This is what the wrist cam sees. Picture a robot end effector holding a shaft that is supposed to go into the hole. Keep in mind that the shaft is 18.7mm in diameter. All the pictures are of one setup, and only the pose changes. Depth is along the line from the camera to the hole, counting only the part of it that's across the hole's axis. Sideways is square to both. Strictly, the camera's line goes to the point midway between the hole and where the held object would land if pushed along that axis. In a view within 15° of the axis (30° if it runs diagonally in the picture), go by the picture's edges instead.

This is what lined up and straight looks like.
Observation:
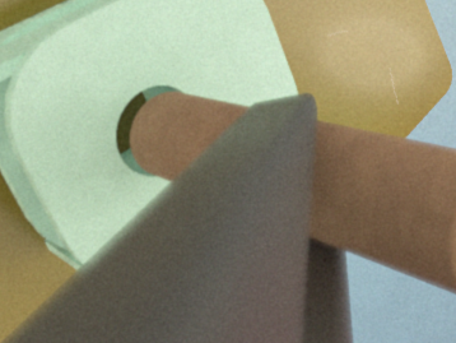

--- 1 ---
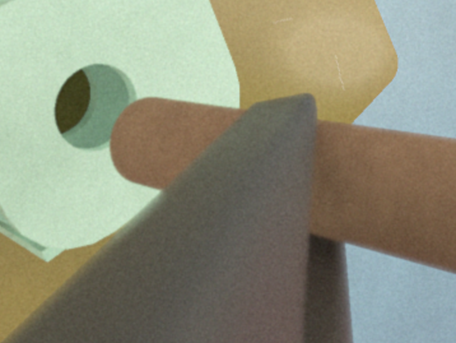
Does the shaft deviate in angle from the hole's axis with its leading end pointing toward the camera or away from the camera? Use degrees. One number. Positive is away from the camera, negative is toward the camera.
-4
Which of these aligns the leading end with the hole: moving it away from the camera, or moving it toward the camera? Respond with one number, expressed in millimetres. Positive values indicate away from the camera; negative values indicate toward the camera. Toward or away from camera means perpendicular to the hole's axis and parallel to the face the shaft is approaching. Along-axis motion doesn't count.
-2.7
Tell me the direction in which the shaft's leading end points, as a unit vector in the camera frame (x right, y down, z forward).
[-0.76, -0.01, 0.65]

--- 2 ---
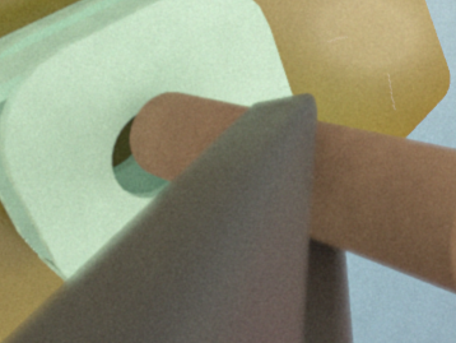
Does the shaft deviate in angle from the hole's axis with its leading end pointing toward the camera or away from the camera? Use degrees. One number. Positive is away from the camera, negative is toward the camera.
+2
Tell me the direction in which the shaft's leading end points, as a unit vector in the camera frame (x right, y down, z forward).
[-0.68, -0.03, 0.74]

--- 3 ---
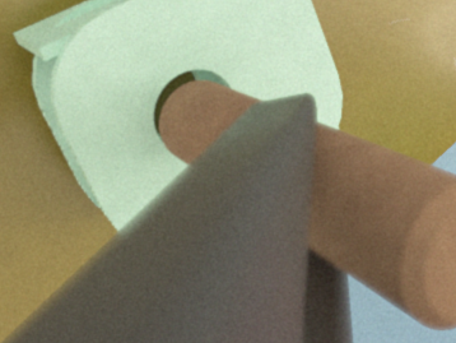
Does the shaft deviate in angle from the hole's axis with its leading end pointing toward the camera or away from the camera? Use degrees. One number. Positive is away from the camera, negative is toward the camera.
0
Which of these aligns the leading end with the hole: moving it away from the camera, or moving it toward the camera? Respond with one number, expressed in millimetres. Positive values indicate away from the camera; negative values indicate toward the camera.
+1.4
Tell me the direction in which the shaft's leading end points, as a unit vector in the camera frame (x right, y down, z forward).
[-0.55, -0.08, 0.83]

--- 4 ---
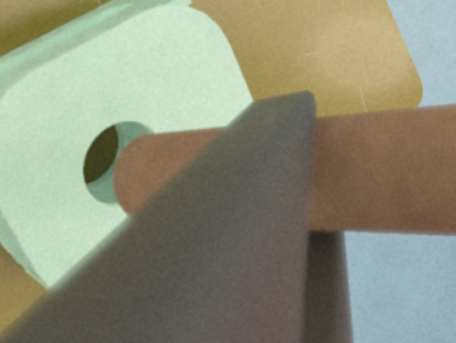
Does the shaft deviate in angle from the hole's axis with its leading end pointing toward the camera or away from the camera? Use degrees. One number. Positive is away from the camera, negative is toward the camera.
-1
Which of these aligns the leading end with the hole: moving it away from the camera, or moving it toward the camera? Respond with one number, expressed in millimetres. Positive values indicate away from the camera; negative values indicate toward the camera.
+4.1
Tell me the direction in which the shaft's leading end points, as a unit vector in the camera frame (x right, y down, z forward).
[-0.75, 0.16, 0.65]
